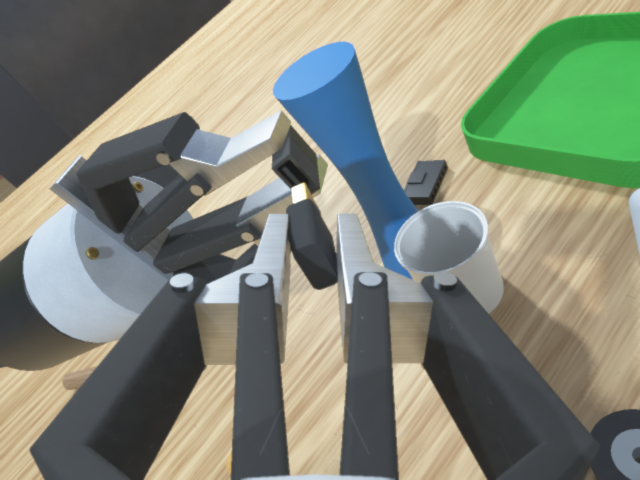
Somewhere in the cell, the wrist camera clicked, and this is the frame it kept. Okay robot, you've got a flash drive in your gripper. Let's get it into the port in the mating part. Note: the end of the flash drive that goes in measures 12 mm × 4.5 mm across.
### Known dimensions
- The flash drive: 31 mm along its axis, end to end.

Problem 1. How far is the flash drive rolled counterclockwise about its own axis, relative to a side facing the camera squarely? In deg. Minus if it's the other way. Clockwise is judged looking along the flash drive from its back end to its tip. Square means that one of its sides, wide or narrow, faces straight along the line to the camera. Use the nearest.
18

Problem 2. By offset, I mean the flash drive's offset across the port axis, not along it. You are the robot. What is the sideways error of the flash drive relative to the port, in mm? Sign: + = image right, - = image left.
+2.7 mm

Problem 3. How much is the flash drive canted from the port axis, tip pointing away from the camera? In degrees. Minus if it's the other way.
-3

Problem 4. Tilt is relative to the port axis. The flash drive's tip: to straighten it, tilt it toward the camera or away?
Away, by 3°.

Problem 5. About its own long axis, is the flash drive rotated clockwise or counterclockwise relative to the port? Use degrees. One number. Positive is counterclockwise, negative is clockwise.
-14

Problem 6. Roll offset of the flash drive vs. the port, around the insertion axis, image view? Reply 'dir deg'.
cw 14

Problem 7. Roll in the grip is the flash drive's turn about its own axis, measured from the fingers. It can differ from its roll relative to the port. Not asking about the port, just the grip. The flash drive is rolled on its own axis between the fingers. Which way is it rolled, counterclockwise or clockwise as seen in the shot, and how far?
Counterclockwise, 24°

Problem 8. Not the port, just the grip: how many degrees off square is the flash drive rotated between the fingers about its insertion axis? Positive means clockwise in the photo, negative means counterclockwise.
-24°

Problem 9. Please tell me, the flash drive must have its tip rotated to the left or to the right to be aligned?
To the right.

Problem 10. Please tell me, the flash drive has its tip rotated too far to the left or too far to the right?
Too far to the left.

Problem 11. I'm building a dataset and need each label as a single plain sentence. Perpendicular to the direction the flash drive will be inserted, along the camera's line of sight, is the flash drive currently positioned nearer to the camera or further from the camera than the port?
It is positioned further from the camera.

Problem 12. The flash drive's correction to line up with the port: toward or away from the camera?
Toward
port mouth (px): [296, 178]
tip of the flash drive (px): [306, 200]
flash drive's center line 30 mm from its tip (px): [315, 265]
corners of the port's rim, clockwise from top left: [276, 168], [289, 158], [315, 187], [302, 197]
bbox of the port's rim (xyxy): [276, 158, 315, 197]
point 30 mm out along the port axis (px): [298, 232]
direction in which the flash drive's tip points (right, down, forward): [-0.09, -0.62, 0.78]
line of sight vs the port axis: 27°
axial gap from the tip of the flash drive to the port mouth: 7.2 mm
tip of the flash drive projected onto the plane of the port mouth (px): [305, 189]
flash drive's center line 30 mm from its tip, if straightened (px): [310, 260]
